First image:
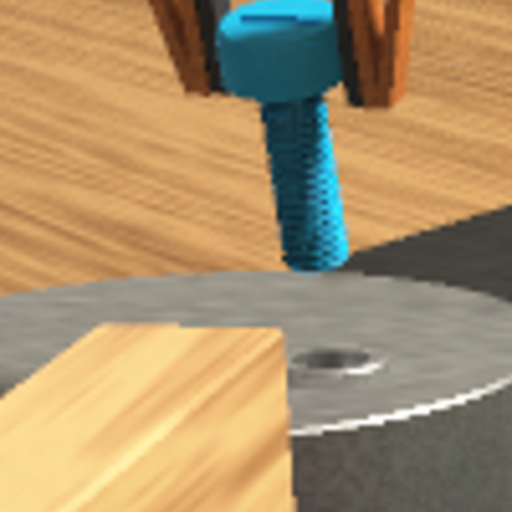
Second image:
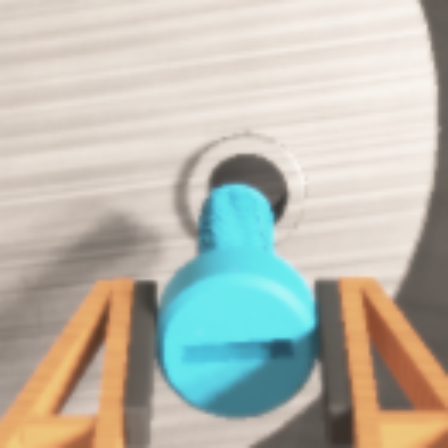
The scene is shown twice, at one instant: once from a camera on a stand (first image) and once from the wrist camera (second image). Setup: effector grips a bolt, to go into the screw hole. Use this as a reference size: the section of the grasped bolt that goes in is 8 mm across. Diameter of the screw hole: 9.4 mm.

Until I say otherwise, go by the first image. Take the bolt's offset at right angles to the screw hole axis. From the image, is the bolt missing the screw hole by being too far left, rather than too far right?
Yes
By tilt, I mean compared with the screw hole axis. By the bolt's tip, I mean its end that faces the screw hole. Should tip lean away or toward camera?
toward
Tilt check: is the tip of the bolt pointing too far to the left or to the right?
right
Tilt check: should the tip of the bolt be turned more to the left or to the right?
left
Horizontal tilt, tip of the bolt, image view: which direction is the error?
Right
